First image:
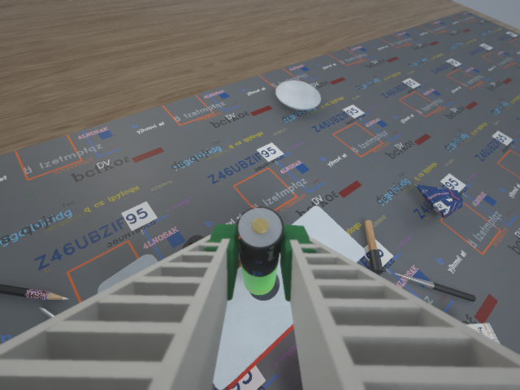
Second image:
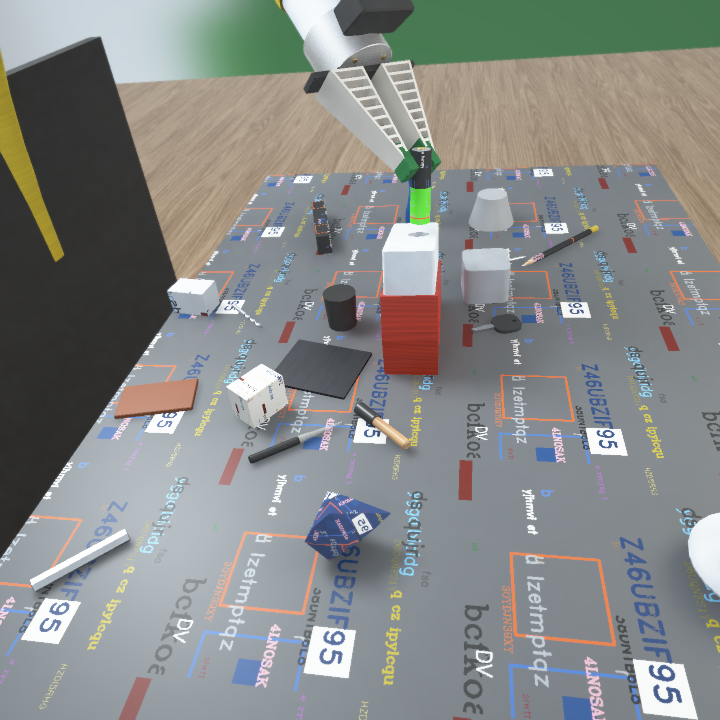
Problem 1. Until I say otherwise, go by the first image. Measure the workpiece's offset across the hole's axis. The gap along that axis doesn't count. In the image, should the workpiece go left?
No

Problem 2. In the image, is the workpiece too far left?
Yes

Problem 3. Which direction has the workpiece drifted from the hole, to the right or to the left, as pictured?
It has drifted to the left.

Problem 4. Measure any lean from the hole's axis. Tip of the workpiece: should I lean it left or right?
Right.

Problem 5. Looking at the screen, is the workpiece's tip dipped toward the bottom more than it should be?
Yes

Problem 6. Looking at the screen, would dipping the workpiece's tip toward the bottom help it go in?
No
